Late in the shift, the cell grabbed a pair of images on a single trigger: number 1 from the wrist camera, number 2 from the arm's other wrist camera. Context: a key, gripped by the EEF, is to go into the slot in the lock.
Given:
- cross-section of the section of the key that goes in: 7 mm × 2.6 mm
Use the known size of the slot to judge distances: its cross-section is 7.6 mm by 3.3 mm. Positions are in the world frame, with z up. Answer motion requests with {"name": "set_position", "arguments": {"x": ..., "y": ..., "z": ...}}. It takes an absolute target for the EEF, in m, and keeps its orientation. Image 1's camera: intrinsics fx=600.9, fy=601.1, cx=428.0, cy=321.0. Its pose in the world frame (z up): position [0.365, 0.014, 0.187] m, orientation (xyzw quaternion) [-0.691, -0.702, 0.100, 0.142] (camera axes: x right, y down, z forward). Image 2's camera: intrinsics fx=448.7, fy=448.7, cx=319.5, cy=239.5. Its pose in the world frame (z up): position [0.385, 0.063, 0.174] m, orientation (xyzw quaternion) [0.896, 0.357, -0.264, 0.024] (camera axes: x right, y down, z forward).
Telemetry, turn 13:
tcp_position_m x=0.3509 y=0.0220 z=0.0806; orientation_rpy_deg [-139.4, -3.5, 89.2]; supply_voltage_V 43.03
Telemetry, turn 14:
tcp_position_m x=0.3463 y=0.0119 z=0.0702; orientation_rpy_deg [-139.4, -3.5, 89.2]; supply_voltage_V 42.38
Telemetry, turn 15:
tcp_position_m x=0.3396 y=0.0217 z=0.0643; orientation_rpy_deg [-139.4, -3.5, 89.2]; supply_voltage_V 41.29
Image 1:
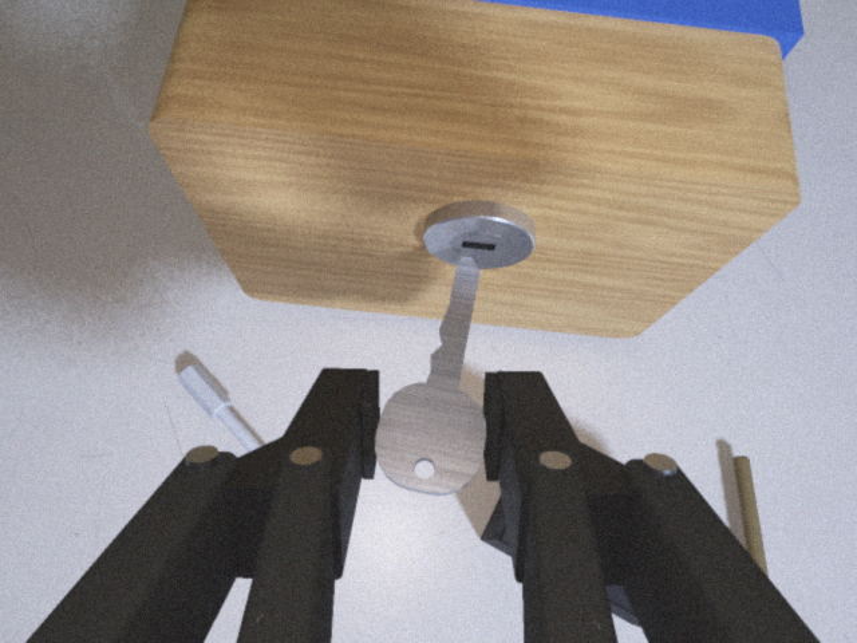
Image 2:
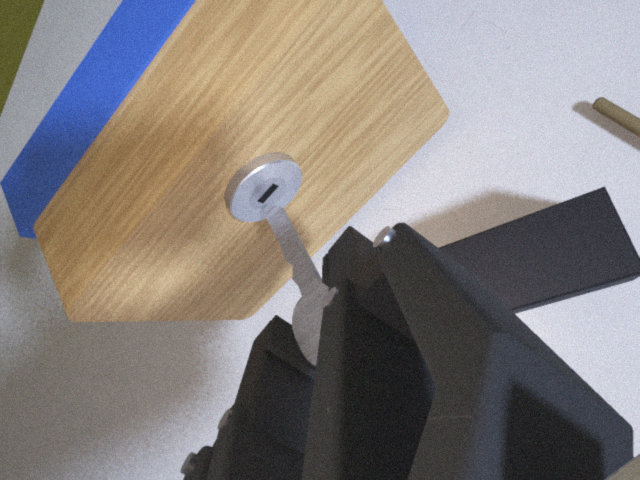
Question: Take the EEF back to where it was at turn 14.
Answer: {"name": "set_position", "arguments": {"x": 0.3463, "y": 0.0119, "z": 0.0702}}
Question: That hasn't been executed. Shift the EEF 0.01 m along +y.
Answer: {"name": "set_position", "arguments": {"x": 0.3396, "y": 0.0317, "z": 0.0643}}
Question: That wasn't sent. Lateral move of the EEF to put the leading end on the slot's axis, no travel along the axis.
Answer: {"name": "set_position", "arguments": {"x": 0.3398, "y": 0.0241, "z": 0.0647}}
